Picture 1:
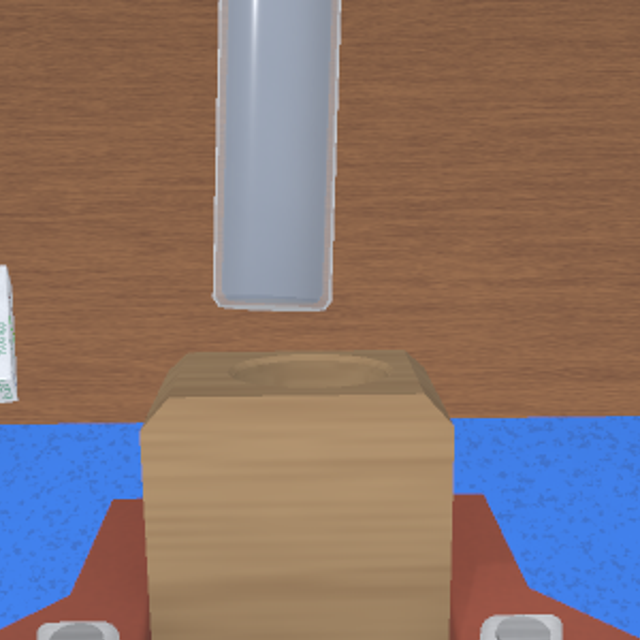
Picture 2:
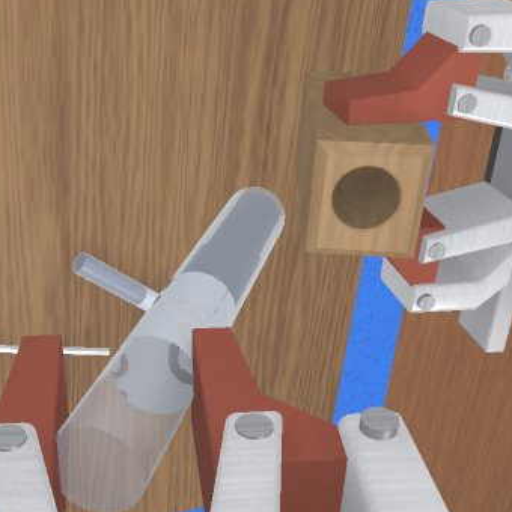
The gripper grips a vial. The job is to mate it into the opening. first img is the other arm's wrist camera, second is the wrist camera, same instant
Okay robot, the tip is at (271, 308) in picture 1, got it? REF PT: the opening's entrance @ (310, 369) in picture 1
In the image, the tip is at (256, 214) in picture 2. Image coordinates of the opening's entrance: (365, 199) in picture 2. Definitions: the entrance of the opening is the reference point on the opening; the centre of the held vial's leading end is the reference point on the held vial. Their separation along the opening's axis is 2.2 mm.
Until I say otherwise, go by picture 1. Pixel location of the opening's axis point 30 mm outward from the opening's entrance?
(306, 37)
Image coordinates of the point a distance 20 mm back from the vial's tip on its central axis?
(276, 129)
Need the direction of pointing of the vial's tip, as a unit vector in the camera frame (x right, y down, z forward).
[-0.03, 0.99, 0.11]
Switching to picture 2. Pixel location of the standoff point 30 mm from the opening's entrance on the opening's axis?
(382, 256)
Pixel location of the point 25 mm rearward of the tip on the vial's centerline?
(230, 254)
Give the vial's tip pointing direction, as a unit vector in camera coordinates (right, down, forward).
[0.31, -0.45, 0.83]
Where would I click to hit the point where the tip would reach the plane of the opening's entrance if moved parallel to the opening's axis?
(256, 210)
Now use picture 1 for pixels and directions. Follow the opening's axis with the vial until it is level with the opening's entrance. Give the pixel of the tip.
(272, 327)
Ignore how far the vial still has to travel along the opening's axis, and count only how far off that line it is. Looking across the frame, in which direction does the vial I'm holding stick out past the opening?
To the left.
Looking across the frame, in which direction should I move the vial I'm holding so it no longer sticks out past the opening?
To the right.
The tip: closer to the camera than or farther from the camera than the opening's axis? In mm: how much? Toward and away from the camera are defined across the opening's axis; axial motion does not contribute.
24.3 mm farther
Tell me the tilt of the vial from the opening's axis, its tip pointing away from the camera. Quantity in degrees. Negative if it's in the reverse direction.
-12
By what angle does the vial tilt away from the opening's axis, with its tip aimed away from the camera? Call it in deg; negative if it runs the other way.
-12
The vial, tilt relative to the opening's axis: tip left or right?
Left
